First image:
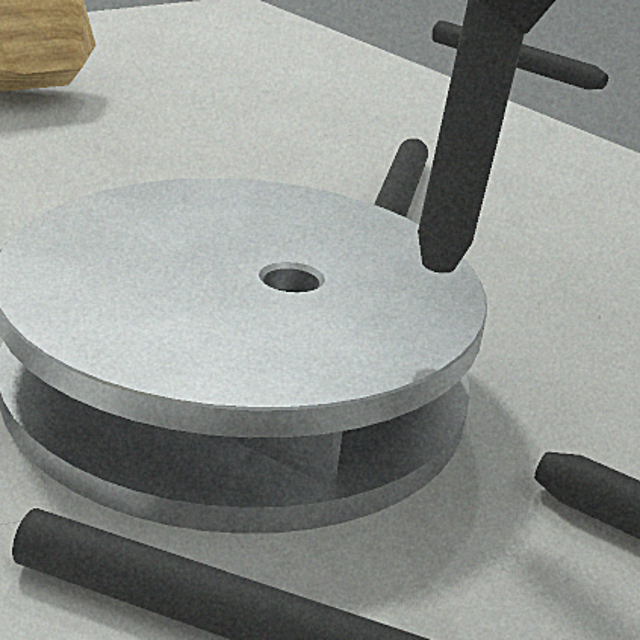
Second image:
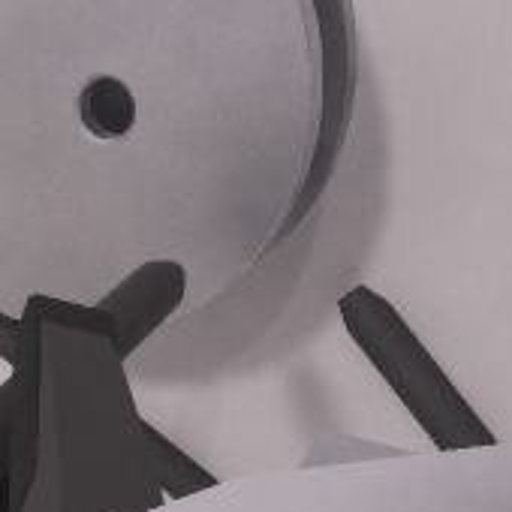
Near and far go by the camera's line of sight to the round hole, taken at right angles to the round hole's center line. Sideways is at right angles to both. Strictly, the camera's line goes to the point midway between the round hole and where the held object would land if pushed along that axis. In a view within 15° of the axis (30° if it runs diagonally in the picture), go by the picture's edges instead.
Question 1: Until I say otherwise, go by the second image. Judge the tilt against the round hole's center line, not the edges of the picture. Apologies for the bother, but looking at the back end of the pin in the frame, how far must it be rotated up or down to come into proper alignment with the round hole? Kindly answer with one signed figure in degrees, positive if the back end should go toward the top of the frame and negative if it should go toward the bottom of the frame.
+3°
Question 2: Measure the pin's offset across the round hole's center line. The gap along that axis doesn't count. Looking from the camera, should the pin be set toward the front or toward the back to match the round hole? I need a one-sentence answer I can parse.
It should be set toward the back.
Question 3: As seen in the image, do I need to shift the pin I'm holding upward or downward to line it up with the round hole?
upward
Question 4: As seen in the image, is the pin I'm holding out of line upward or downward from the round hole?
downward
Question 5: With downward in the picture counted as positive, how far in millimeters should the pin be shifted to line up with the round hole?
-29.8 mm
